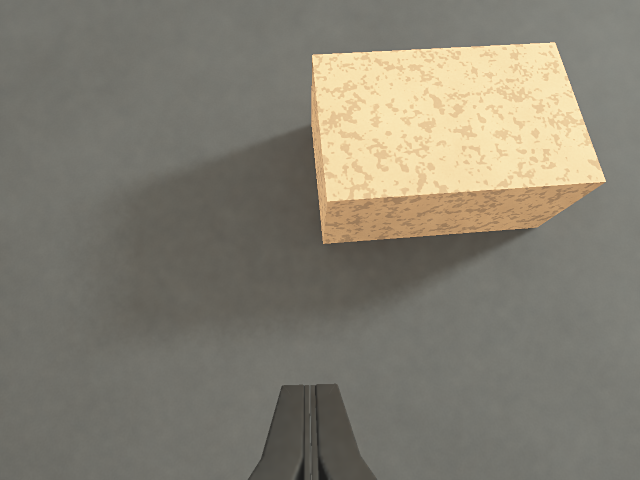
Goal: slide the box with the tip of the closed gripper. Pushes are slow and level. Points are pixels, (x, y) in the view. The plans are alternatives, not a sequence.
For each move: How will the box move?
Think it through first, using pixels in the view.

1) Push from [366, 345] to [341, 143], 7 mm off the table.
Center of mass: [433, 148]
Looking along the push, its line passes 35 mm left of the center of mass.
Pushing on the left turns it clockwise.
Answer: It slides, and turns clockwise by about 40° (seen from above).

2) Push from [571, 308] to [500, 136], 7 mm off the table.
Center of mass: [433, 148]
Looking along the push, its line passes 39 mm right of the center of mass.
Pushing on the right turns it counterclockwise.
Answer: It slides, and turns counterclockwise by about 40° (seen from above).

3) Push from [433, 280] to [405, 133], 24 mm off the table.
Center of mass: [433, 148]
Looking along the push, its line passes 11 mm left of the center of mass.
Pushing on the left turns it clockwise.
Answer: It slides, and turns clockwise by about 20° (seen from above).
